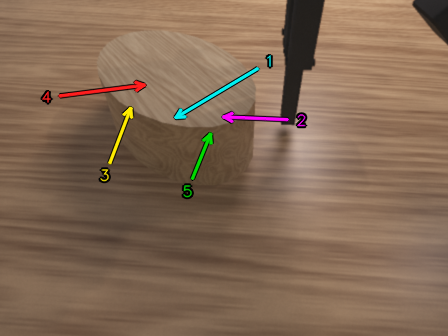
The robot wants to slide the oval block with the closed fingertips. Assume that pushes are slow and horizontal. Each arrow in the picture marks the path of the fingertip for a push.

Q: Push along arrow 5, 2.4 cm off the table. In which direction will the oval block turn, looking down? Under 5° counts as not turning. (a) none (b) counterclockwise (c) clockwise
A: b

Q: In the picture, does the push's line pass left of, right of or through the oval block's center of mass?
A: Right of it

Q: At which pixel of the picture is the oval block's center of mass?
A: (177, 97)

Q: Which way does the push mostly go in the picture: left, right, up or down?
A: up

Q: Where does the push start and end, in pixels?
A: From (192, 178) to (210, 134)
